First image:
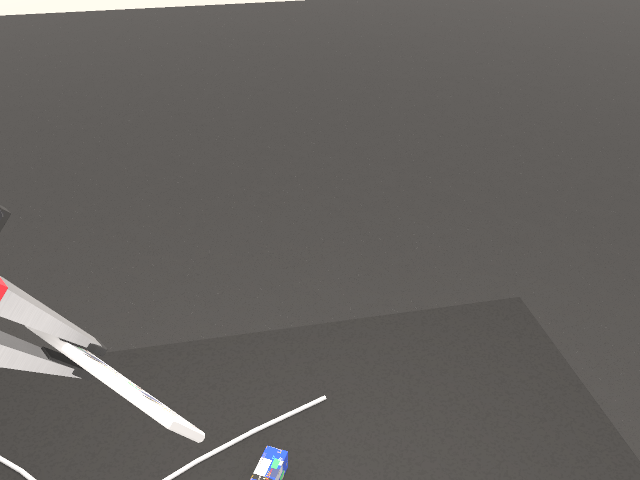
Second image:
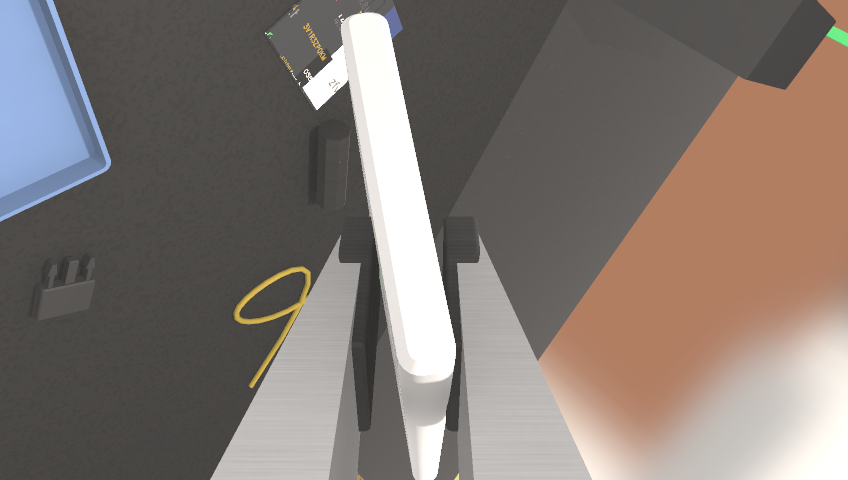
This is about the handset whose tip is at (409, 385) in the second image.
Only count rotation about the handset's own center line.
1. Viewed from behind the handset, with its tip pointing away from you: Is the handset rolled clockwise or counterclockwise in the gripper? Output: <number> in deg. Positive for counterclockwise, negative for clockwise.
10
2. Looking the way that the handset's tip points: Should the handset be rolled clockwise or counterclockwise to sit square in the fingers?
Clockwise
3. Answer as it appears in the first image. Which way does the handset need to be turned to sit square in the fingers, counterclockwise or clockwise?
Counterclockwise
